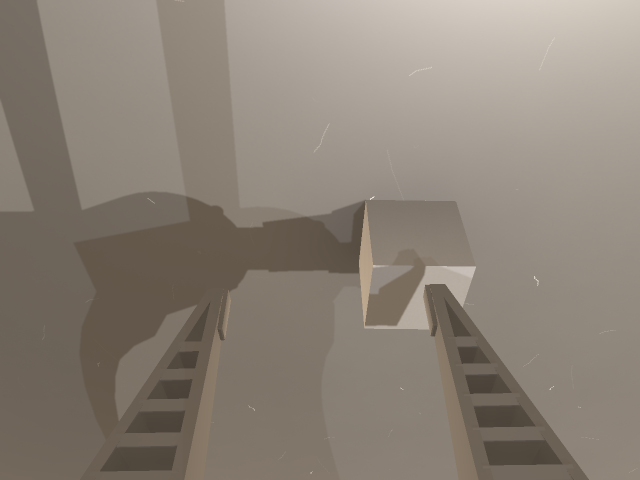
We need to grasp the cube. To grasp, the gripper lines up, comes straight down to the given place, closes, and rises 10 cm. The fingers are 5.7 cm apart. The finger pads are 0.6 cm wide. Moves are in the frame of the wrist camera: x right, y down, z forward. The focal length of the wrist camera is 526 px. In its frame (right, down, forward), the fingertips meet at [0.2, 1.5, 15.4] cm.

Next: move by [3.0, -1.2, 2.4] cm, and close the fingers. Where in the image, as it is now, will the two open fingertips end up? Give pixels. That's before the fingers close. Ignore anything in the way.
[328, 250] and [497, 247]

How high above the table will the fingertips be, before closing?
1.6 cm

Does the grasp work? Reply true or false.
true
